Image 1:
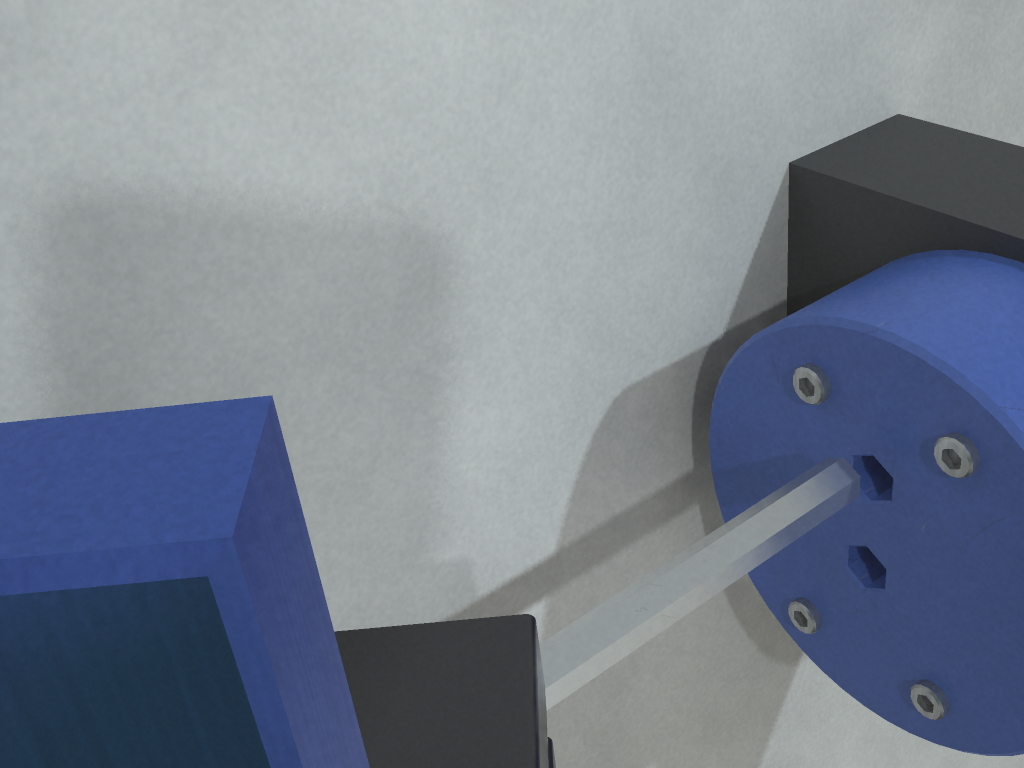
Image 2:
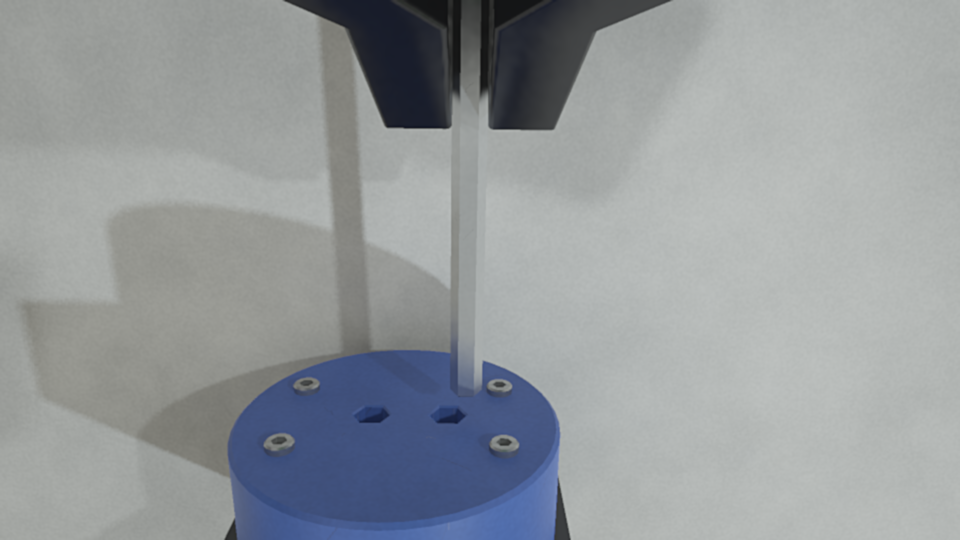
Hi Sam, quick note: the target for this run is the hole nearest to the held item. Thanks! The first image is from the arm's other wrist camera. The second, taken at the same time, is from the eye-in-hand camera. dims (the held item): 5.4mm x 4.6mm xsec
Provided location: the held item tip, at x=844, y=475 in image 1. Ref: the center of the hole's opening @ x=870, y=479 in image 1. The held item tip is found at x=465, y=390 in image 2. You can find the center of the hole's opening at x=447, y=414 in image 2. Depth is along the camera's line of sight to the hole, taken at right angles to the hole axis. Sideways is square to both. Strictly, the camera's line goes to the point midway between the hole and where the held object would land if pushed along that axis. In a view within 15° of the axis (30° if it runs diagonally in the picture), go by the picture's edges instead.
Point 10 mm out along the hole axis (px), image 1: x=808, y=519
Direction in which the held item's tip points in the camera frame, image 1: [0.79, -0.40, 0.47]
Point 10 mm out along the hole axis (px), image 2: x=448, y=361
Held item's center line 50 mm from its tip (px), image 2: x=470, y=87
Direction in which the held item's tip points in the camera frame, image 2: [-0.02, 0.94, 0.34]
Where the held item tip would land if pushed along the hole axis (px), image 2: x=465, y=414
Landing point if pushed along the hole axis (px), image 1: x=872, y=457
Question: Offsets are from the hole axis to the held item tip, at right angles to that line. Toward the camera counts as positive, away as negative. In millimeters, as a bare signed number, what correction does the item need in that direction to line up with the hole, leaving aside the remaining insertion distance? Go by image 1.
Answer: -2
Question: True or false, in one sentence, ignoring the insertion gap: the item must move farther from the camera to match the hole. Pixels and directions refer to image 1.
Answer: True, it must move farther from the camera.
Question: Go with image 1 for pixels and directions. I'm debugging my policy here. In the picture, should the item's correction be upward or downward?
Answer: Downward
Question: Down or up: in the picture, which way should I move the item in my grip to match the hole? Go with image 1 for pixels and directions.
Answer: down
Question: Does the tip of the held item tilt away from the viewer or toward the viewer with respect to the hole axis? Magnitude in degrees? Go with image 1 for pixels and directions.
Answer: Away, 1 deg
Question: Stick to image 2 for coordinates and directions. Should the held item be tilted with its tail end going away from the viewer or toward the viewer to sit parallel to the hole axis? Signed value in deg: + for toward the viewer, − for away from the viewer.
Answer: -1
